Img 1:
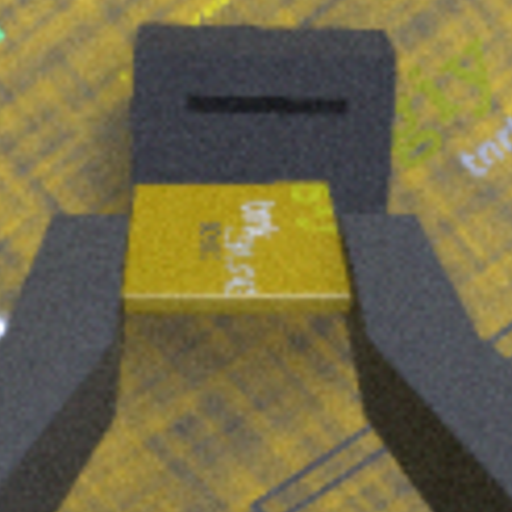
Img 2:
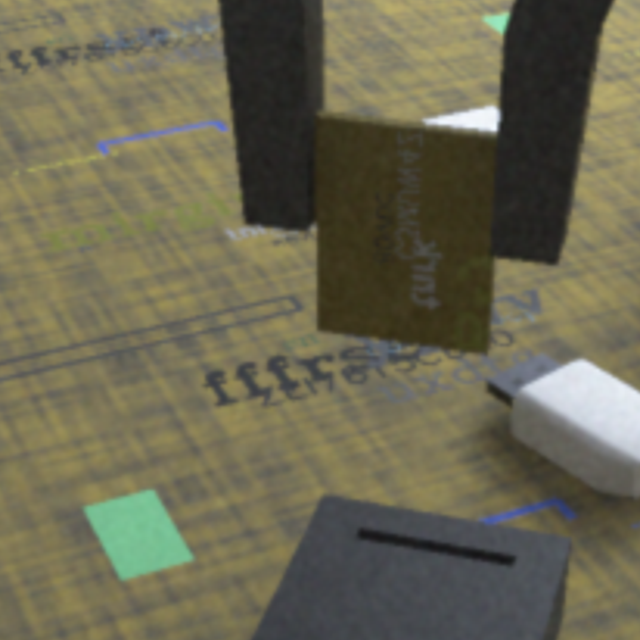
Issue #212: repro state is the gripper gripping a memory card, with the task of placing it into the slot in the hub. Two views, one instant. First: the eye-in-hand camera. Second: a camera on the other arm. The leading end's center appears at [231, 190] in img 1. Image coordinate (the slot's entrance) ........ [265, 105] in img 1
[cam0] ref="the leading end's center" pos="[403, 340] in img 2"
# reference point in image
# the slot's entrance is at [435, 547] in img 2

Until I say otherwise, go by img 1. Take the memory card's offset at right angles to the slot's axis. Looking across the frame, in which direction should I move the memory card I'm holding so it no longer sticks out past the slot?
To the right.
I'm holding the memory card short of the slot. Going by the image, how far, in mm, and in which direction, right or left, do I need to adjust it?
5.7 mm, right
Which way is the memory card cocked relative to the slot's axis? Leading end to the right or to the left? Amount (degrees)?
0°
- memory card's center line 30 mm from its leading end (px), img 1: [236, 297]
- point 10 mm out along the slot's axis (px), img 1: [268, 127]
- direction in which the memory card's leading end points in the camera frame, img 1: [0.00, -0.19, 0.98]
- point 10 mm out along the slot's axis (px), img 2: [437, 494]
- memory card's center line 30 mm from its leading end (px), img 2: [408, 138]
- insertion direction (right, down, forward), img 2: [-0.01, 0.78, 0.63]
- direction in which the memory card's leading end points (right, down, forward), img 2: [-0.01, 0.77, 0.64]
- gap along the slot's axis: 35.4 mm
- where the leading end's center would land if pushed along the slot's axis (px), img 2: [398, 539]
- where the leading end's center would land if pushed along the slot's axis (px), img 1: [227, 103]
